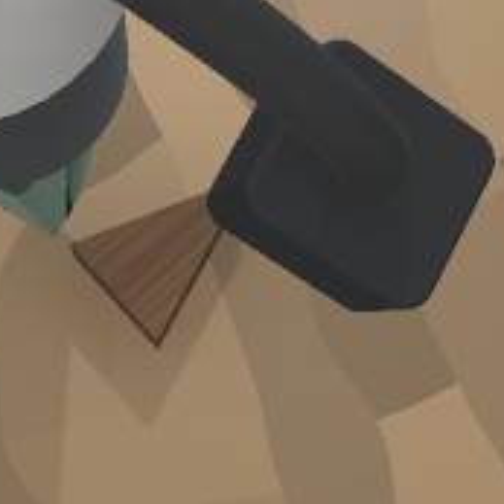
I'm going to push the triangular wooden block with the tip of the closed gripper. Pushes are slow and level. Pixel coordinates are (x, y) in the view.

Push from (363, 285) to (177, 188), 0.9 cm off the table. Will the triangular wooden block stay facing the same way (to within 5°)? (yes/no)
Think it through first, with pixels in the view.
In the view, it goes mostly left.
The center of mass is at (158, 259).
The push's line passes above the center of mass.
Pushing left, above the center of mass, turns it counterclockwise.
Answer: no
